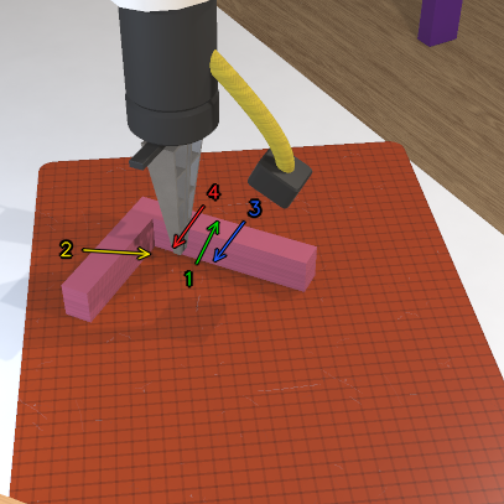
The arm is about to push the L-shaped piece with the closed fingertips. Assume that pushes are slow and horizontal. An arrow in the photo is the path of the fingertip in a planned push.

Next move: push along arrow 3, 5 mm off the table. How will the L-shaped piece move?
It slides, and turns clockwise by about 10° (seen from above).
